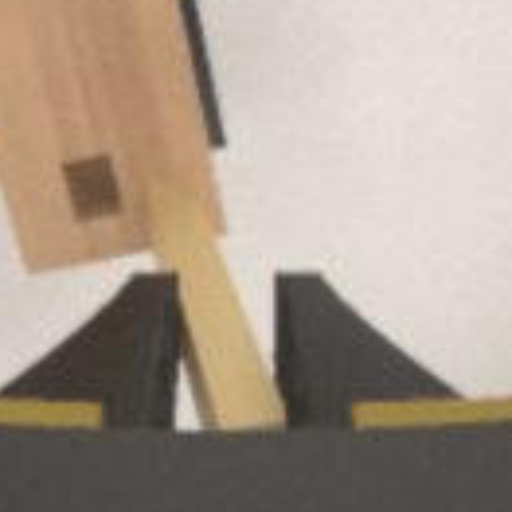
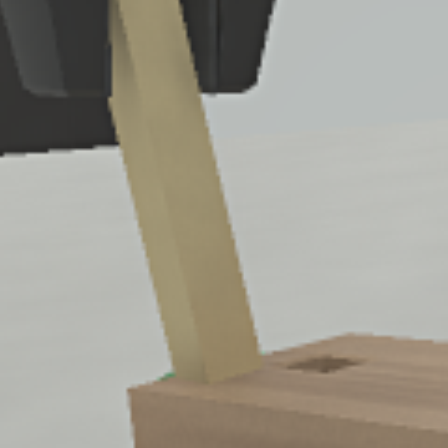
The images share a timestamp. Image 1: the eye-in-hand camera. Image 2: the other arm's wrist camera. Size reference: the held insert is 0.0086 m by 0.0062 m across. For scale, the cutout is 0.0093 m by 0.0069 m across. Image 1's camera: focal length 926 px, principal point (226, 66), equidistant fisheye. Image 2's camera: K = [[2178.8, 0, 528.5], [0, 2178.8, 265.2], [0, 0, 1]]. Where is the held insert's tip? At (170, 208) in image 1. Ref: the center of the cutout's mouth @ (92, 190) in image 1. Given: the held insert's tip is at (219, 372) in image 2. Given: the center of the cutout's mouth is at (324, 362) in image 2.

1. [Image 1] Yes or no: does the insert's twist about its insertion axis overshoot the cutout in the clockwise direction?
Yes

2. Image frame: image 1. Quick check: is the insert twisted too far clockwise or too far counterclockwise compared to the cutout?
clockwise

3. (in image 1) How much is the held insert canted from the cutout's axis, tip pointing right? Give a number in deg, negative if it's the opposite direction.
-6

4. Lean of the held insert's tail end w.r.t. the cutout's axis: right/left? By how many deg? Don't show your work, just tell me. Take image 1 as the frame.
Right, 6°

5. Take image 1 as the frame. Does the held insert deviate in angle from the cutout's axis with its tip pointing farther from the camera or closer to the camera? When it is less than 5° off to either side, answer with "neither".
neither

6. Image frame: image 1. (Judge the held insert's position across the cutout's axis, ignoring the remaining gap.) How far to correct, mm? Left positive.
10.7 mm

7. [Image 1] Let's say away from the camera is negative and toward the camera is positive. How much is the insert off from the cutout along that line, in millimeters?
-2.5 mm

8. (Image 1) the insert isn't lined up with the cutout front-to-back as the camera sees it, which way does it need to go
forward, toward the camera

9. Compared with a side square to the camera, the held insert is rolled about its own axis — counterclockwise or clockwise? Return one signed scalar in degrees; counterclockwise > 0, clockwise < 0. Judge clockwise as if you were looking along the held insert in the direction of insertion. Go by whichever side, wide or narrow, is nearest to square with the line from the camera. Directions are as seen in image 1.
-15
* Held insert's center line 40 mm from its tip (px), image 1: (227, 381)
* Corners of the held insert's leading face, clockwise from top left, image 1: (146, 182), (191, 179), (192, 234), (148, 237)
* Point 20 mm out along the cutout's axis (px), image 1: (86, 258)
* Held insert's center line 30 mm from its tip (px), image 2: (151, 87)
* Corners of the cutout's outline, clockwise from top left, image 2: (271, 365), (322, 352), (377, 358), (326, 372)
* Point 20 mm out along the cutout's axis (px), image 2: (302, 172)
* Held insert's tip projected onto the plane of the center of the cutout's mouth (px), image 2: (219, 378)
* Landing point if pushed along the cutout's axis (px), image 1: (169, 207)
